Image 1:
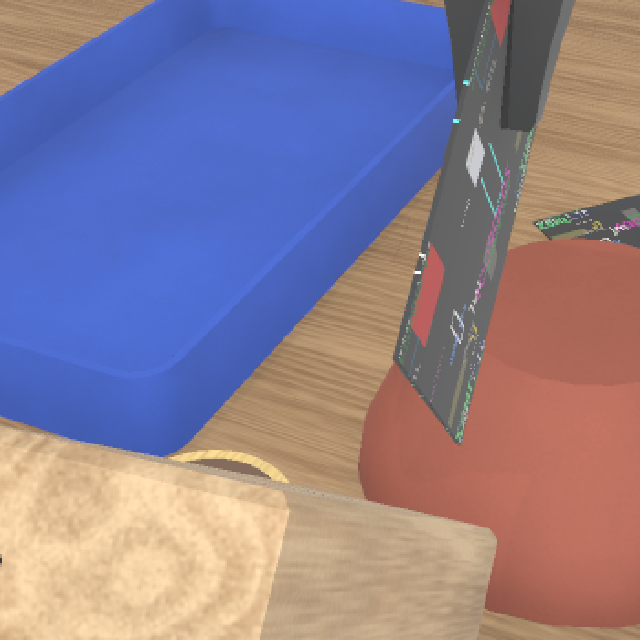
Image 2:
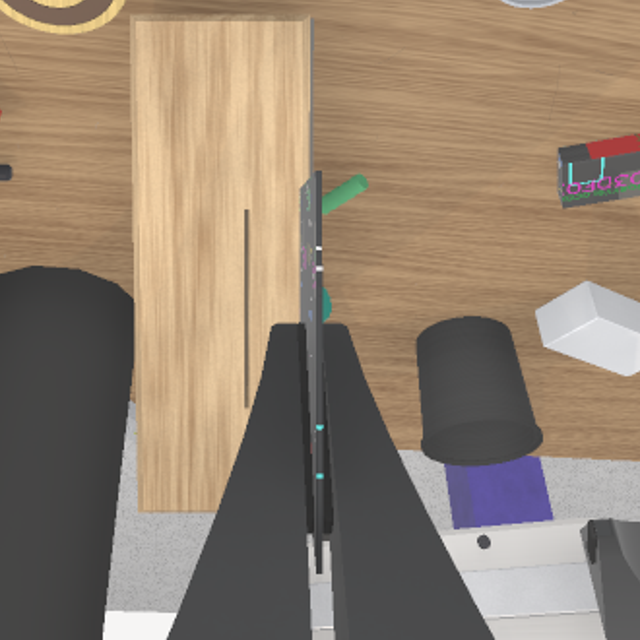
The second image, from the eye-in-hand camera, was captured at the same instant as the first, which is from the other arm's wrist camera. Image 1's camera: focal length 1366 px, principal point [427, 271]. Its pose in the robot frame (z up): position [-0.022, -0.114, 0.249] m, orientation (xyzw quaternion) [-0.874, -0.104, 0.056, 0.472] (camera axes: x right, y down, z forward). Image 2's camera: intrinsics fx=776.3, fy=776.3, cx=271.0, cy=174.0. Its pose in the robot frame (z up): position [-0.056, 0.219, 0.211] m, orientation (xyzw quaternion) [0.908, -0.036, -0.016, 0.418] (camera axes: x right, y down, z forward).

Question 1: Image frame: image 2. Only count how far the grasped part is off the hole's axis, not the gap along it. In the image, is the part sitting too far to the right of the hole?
Yes

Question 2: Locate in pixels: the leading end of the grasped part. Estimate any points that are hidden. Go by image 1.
[430, 407]

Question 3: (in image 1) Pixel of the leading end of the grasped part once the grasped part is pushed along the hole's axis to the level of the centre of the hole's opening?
[406, 513]

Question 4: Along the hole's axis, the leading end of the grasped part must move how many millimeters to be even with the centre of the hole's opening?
17.1 mm

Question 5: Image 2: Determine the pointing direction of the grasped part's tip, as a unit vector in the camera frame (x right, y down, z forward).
[0.01, 0.05, 1.00]

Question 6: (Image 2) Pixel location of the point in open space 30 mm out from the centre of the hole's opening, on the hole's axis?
[242, 344]

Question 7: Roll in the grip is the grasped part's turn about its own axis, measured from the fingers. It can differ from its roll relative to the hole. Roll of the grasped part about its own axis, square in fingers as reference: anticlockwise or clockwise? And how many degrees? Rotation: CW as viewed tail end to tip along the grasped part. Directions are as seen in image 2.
0°

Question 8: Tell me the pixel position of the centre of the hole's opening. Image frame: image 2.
[246, 310]

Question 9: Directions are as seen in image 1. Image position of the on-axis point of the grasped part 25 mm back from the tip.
[465, 264]

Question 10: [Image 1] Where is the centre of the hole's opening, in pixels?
[311, 491]

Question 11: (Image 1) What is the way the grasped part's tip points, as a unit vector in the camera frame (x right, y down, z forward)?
[-0.24, 0.93, -0.30]

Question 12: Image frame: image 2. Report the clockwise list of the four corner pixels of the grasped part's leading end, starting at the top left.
[299, 194], [303, 194], [303, 404], [299, 404]

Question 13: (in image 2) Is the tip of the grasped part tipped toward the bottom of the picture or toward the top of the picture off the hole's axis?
Down

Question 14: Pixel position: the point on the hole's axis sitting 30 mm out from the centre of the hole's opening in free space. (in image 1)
[354, 306]

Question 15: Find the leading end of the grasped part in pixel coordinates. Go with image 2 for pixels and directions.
[301, 299]

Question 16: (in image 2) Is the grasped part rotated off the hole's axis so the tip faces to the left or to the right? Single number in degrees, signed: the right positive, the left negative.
+1

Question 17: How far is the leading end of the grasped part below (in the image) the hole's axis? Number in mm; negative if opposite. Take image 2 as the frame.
-7.5

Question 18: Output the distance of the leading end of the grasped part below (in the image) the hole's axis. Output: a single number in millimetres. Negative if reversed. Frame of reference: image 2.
-7.5

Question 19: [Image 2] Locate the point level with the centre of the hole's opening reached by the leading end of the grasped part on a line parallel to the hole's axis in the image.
[299, 283]

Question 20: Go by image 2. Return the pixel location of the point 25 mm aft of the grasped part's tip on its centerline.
[304, 312]

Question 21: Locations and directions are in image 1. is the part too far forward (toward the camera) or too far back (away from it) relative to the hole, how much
too far back, 3.4 mm
